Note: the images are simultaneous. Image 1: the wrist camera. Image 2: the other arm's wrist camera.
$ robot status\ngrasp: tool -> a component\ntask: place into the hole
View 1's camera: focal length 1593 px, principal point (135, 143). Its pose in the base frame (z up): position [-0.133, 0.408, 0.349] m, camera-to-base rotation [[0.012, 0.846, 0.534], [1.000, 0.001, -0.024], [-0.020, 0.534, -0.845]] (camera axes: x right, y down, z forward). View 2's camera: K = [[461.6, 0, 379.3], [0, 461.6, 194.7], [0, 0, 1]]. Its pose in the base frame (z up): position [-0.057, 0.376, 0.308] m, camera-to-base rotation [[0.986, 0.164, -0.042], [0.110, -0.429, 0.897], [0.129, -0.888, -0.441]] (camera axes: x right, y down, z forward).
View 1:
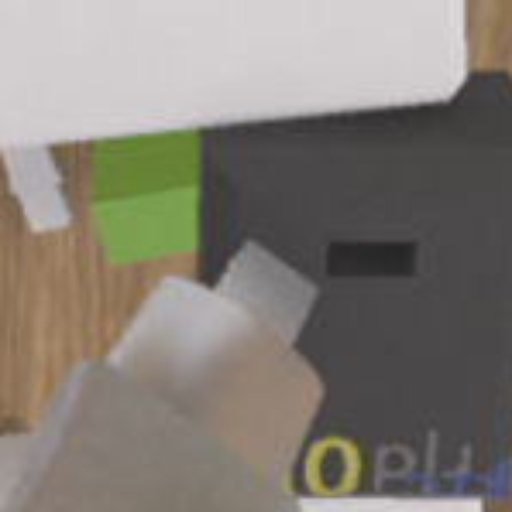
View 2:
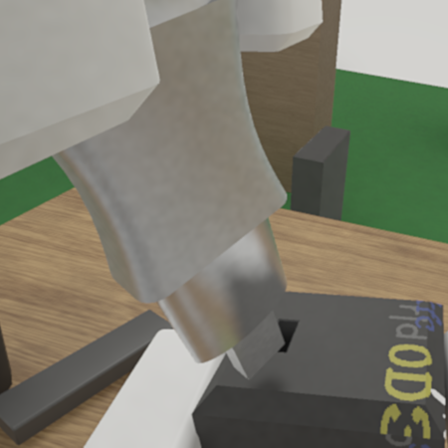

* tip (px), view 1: (274, 275)
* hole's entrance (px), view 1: (370, 261)
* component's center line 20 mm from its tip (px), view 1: (181, 445)
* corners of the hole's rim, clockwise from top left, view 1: (328, 242), (416, 242), (413, 279), (326, 278)
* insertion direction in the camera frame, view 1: [0.02, -0.42, 0.91]
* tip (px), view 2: (260, 356)
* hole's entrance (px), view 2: (282, 334)
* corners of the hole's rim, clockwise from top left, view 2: (279, 319), (298, 320), (286, 351), (264, 350)
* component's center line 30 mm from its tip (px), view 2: (173, 156)
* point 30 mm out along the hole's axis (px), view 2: (256, 114)
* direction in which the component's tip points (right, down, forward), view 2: [0.04, 0.73, 0.69]
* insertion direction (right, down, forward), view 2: [0.00, 0.90, 0.43]
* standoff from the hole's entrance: 3 mm
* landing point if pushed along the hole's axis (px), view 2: (262, 373)
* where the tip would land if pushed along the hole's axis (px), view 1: (271, 256)

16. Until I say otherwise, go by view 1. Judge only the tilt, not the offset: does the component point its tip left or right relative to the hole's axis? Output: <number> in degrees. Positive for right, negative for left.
+18

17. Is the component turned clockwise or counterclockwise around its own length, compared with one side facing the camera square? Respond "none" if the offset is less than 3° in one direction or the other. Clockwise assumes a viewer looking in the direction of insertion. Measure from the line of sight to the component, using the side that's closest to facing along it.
clockwise

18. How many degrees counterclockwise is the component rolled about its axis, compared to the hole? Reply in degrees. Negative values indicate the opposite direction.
-31

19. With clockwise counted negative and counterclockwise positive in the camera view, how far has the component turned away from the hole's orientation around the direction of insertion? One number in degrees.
-31°

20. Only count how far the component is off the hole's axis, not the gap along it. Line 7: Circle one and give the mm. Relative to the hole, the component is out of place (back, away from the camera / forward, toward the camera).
Forward, toward the camera, 2 mm

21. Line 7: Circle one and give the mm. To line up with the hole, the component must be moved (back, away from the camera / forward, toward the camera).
Back, away from the camera, 2 mm

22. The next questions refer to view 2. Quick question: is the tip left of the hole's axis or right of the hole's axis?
left

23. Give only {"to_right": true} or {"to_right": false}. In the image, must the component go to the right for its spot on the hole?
{"to_right": true}

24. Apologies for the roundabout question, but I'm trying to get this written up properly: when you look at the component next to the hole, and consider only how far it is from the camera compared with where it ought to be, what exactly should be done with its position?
Move it farther from the camera

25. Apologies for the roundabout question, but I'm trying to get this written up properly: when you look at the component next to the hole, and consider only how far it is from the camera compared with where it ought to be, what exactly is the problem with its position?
It's too close to the camera
